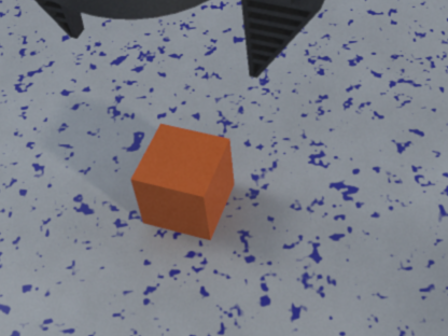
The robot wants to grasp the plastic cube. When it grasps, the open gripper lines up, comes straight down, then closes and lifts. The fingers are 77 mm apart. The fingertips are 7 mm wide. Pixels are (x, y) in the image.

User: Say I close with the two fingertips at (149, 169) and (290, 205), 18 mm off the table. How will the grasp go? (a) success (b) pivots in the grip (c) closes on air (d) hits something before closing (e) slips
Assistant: a
